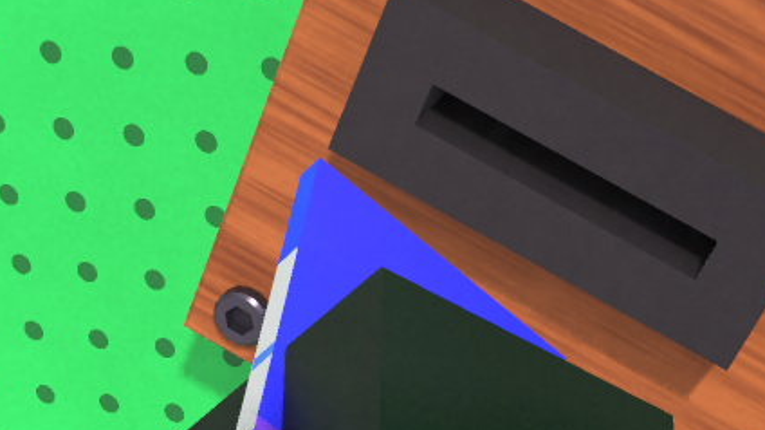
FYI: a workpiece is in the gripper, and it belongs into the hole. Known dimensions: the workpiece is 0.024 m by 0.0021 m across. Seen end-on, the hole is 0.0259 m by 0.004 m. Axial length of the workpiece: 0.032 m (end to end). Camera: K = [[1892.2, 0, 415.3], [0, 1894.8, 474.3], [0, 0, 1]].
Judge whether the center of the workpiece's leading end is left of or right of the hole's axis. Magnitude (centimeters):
left, 0.36 cm
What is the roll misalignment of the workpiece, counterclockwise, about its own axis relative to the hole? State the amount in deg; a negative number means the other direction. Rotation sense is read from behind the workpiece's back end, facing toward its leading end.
-22
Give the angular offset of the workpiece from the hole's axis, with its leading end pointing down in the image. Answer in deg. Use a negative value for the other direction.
-7
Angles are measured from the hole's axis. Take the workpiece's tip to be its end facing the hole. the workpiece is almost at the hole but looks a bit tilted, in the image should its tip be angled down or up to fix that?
its tip should be angled down.
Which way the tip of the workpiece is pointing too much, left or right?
It points too much to the left.
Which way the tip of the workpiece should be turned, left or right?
It should be turned to the right.
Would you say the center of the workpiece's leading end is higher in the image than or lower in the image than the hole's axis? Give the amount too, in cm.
higher, 0.13 cm
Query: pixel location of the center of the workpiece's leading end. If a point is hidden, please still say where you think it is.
[437, 268]
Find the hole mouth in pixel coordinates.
[564, 182]
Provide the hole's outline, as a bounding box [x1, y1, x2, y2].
[415, 83, 718, 280]
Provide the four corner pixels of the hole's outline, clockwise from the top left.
[432, 83], [718, 241], [695, 280], [415, 124]
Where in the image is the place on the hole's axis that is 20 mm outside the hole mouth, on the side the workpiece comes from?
[484, 293]
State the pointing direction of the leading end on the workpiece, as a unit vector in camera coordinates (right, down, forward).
[0.09, -0.65, 0.76]
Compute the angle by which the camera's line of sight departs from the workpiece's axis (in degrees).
35°
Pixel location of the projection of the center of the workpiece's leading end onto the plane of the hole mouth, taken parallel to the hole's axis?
[521, 160]
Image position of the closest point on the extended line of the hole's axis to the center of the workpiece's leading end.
[485, 292]
